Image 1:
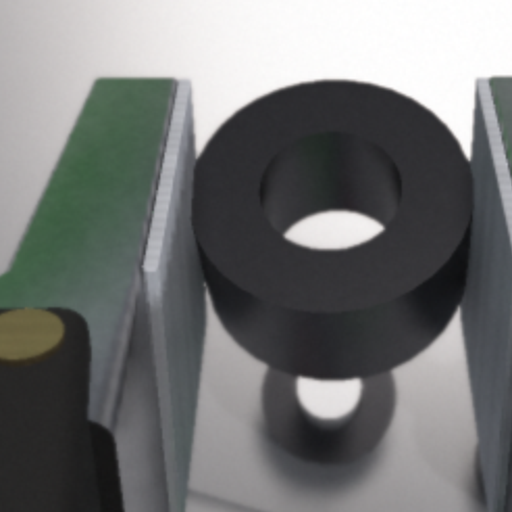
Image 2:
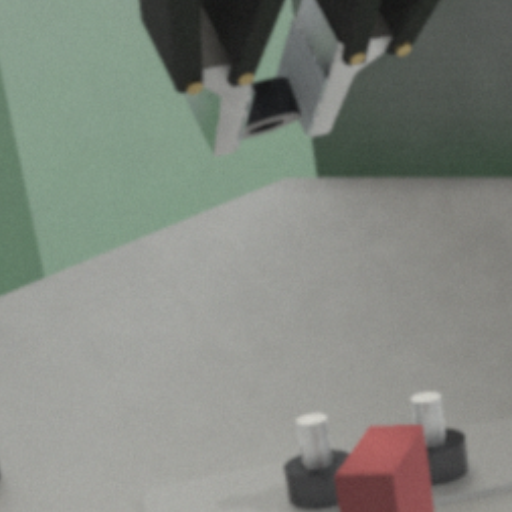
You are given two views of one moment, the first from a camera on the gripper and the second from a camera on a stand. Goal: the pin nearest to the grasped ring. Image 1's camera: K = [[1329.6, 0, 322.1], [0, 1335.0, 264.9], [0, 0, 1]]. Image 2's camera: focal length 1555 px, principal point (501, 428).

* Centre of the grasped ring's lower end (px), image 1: (336, 265)
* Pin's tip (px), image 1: (329, 386)
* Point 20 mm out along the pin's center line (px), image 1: (329, 372)
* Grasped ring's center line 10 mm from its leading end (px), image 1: (331, 198)
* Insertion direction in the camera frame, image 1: [0.00, 0.19, 0.98]
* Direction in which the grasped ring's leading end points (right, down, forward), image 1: [0.05, 0.53, 0.84]
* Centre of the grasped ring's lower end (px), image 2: (266, 127)
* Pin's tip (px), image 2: (311, 419)
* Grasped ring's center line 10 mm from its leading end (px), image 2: (254, 94)
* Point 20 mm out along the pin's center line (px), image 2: (302, 359)
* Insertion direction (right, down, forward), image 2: [0.10, 0.93, 0.36]
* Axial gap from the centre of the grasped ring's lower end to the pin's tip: 93.0 mm
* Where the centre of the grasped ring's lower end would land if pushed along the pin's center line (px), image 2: (311, 417)
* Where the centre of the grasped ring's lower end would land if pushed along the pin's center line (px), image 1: (332, 379)
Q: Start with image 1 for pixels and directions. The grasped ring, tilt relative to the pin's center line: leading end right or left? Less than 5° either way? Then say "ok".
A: ok
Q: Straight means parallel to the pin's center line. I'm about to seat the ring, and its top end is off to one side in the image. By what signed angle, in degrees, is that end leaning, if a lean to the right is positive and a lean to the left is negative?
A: -3°
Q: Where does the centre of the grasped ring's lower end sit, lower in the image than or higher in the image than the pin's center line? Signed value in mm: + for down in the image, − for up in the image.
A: -1.1
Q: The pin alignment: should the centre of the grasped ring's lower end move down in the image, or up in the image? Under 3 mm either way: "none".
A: none
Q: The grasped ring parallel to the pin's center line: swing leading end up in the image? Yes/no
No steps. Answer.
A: Yes
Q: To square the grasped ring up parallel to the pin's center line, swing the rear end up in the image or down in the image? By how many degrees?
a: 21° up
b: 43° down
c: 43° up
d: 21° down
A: d
